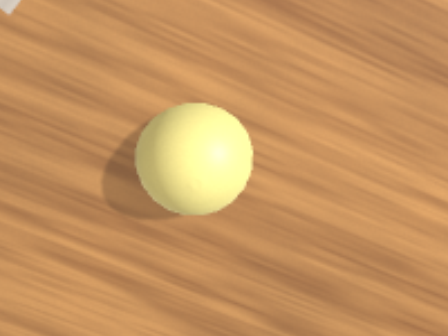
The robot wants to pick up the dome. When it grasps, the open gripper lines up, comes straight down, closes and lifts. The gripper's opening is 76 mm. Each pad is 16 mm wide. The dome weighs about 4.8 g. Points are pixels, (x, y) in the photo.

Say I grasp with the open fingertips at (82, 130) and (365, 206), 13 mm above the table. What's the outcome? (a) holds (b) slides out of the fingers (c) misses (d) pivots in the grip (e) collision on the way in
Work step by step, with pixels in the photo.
Way in: clear.
The fingers overlap it by 3 mm from their tips.
They meet a corner or a slope.
That's too steep for friction to hold.
Answer: b
